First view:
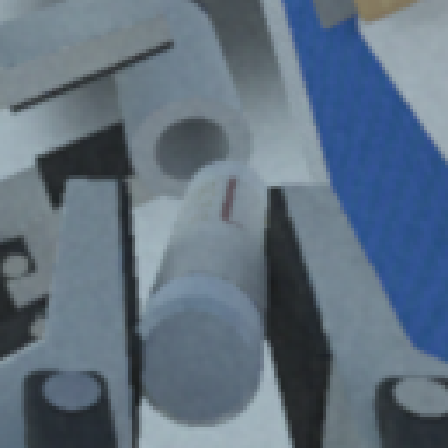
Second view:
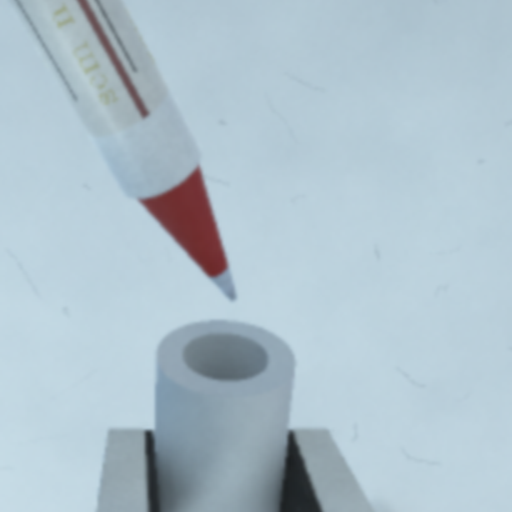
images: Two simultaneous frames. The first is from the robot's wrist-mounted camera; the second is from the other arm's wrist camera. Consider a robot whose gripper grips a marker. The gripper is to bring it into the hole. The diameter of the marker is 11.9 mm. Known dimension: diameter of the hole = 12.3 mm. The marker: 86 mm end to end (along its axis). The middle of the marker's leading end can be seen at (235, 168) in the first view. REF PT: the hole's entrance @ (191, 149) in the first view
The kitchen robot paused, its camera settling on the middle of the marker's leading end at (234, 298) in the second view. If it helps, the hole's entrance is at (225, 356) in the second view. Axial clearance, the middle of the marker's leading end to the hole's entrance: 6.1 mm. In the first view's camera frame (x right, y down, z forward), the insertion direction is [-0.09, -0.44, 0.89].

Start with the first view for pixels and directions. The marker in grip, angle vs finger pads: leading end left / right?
Right
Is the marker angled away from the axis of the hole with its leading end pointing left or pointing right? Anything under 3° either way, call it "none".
Right
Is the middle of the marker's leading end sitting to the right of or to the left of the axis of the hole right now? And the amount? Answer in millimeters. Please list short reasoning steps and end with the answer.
Leading end at (235, 168), hole at (191, 149)
Gap along the axis ≈ 6.1 mm
Pushed straight in, it lands at (227, 145)
Its miss has a component of 35.4 px right
Scale that way ≈ 6.21 px/mm
Offset = 35.4 / 6.21 = 5.7 mm
Answer: 5.7 mm right
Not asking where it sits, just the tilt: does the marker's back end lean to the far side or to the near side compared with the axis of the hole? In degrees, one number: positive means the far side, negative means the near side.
-28
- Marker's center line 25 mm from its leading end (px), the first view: (228, 205)
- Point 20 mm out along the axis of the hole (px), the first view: (214, 229)
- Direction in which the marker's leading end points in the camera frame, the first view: [0.16, -0.02, 0.99]
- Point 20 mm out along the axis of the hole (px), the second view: (233, 229)
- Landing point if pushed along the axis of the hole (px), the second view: (231, 334)
